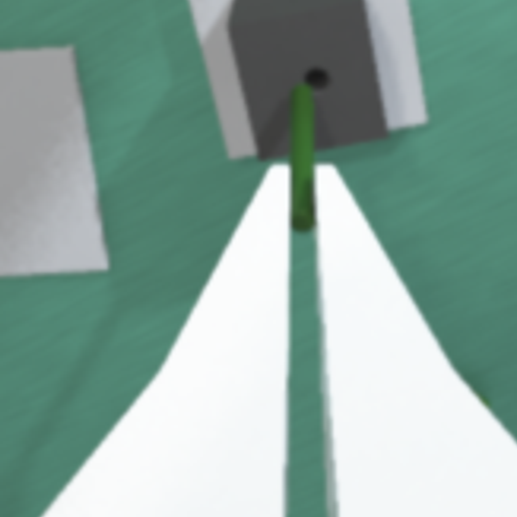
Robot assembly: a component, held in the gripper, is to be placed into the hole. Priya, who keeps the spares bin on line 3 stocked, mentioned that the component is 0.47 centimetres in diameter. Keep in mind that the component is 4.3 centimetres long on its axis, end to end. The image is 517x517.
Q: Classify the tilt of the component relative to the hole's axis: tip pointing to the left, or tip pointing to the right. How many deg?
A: 1 deg right
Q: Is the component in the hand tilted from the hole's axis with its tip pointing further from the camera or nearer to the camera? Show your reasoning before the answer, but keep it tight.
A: Tip at (301, 93)
30 mm back along its center line: (302, 177)
If it were straight, that would be at (303, 156)
The difference has a component of 22.4 px further from the camera
At about 5.14 px/mm, that's 22.4 / 5.14 = 4.4 mm
Its rear end leans asin(4.4 / 30) = 8° that way, so its tip points nearer to the camera
=> nearer
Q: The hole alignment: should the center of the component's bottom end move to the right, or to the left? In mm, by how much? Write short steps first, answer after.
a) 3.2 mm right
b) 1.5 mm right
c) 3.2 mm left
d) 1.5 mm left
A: Tip at (301, 93), hole at (316, 81)
Gap along the axis ≈ 1.8 mm
Pushed straight in, it lands at (301, 90)
Its miss has a component of 15.4 px to the left
Scale that way ≈ 4.77 px/mm
Offset = 15.4 / 4.77 = 3.2 mm
=> a
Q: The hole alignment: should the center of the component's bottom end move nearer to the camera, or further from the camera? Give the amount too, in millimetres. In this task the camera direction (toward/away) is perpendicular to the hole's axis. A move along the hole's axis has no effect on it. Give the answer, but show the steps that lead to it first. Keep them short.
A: Tip at (301, 93), hole at (316, 81)
Gap along the axis ≈ 1.8 mm
Pushed straight in, it lands at (301, 90)
Its miss has a component of 8.1 px further from the camera
Scale that way ≈ 4.45 px/mm
Offset = 8.1 / 4.45 = 1.8 mm
=> 1.8 mm nearer
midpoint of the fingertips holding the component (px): (302, 193)
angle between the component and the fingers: 8 deg
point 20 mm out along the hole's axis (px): (319, 118)
